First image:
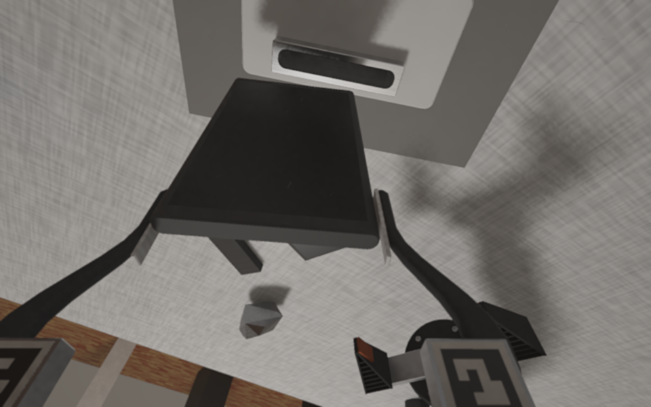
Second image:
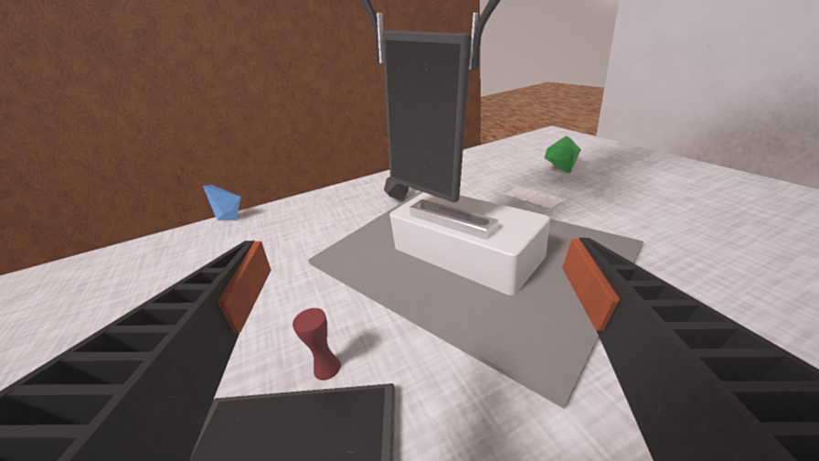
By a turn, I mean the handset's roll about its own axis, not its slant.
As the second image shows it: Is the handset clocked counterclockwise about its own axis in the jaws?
No

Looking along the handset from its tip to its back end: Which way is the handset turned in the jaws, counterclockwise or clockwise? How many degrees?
Counterclockwise, 6°

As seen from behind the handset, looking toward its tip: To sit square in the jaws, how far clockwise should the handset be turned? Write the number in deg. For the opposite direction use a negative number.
-6
